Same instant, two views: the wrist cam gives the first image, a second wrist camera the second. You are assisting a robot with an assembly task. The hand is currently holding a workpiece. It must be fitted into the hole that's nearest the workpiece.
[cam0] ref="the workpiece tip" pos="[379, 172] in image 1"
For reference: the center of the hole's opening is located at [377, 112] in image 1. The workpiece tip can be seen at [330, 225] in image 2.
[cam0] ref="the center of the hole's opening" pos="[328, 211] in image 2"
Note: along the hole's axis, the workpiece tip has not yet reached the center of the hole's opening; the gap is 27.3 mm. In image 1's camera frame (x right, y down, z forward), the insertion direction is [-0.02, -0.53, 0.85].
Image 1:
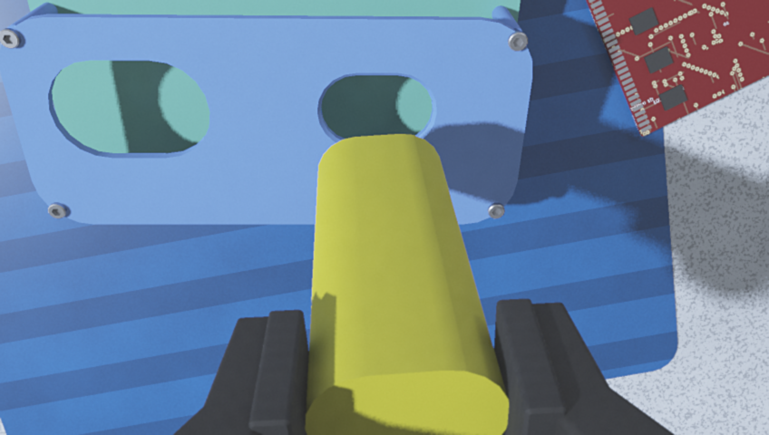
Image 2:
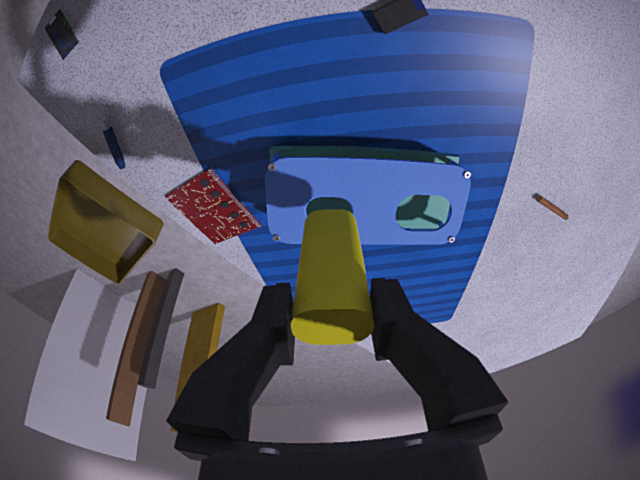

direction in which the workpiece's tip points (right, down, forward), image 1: [-0.05, -0.52, 0.85]
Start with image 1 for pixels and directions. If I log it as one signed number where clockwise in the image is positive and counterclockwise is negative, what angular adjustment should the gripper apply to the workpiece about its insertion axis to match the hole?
4°
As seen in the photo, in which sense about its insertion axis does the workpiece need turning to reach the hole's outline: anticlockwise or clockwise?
clockwise
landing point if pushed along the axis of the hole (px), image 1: [377, 126]
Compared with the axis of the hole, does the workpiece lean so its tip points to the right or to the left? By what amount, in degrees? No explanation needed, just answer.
left, 2 deg
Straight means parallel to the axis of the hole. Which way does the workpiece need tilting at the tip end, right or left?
Right
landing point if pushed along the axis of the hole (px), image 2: [328, 205]
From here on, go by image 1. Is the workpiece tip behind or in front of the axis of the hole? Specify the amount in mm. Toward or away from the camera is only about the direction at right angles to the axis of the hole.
behind, 5 mm
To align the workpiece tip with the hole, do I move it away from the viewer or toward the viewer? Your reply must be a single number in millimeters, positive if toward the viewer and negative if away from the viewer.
5
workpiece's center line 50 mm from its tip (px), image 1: [393, 298]
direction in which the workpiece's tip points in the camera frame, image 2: [0.02, -0.53, 0.85]
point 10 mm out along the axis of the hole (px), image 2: [329, 218]
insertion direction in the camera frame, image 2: [-0.01, -0.53, 0.85]
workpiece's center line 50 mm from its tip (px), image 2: [331, 278]
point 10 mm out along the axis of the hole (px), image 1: [377, 126]
